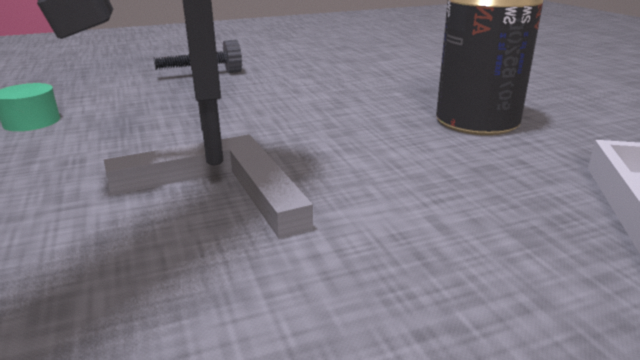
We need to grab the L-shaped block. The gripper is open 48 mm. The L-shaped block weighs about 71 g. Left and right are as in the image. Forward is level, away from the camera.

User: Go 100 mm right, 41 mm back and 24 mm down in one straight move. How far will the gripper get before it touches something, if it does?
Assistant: About 33 mm
